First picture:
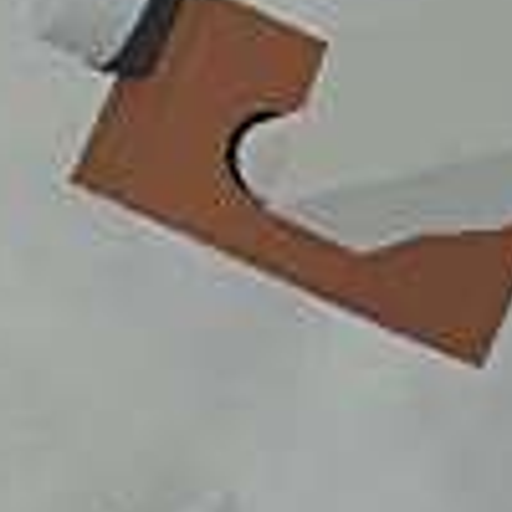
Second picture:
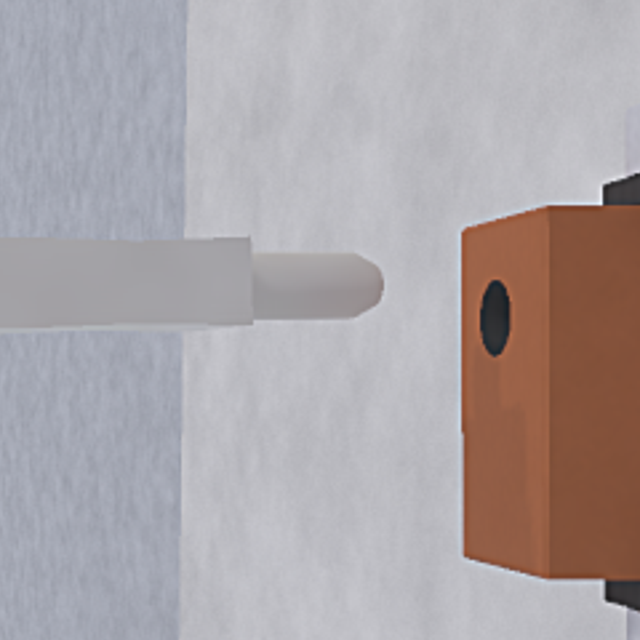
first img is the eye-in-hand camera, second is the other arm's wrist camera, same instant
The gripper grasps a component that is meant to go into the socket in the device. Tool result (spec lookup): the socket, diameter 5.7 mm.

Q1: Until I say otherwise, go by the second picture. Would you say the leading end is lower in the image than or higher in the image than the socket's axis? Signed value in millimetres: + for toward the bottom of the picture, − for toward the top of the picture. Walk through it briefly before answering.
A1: Leading end at (372, 285), socket at (495, 318)
Gap along the axis ≈ 8.7 mm
Pushed straight in, it lands at (489, 284)
Its miss has a component of 33.4 px toward the top of the picture
Scale that way ≈ 13.53 px/mm
Offset = 33.4 / 13.53 = 2.5 mm
Answer: -2.5
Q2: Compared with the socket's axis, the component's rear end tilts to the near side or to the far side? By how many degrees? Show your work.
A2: If it were straight, the component would be seen about 72° from end-on
It's seen about 60° from end-on
Its rear end leans 72 - 60 = 12° to the near side, so its leading end points to the far side
Answer: 12° to the near side
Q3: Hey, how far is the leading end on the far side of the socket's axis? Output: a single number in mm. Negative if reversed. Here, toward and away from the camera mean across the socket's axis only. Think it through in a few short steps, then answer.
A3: The second picture: leading end at (372, 285), socket at (495, 318)
The first picture: leading end at (265, 164), socket at (269, 155)
Let g be the gap along the axis, d the offset away from the second picture's camera, and s the offset downward in the second picture
s ≈ -2.5 mm
In the second picture it looks 8.5 mm out along the axis: 0.93 g + 0.38 d = 8.5
In the first picture it looks 0.6 mm across the axis (down is positive): 0.97 d + 0.24 s = 0.6
Solving: g = 8.6 mm, d = 1.2 mm
Answer: +1.2
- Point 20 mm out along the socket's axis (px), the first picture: (368, 180)
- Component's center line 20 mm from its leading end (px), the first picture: (403, 126)
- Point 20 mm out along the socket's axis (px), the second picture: (223, 319)
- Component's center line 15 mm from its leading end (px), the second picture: (183, 287)
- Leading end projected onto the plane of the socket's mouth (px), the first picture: (227, 154)
